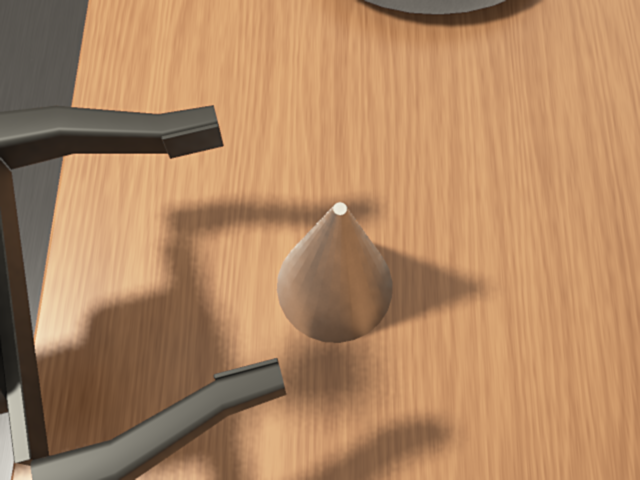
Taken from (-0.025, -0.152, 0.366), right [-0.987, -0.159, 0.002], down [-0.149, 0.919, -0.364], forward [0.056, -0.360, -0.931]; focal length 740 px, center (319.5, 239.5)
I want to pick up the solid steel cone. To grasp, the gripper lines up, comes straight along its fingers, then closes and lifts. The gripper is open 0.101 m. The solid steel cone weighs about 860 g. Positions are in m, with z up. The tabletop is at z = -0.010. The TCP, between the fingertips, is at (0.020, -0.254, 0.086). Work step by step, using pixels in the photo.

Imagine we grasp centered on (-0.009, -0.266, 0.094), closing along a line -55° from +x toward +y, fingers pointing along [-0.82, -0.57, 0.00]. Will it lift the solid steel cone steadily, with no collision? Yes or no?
Open fingertips: (273, 120) and (384, 331)
Their height above the table: 0.104 m
Way in: clear.
Between the pads: nothing. They close 0.003 m short of it.
Answer: No
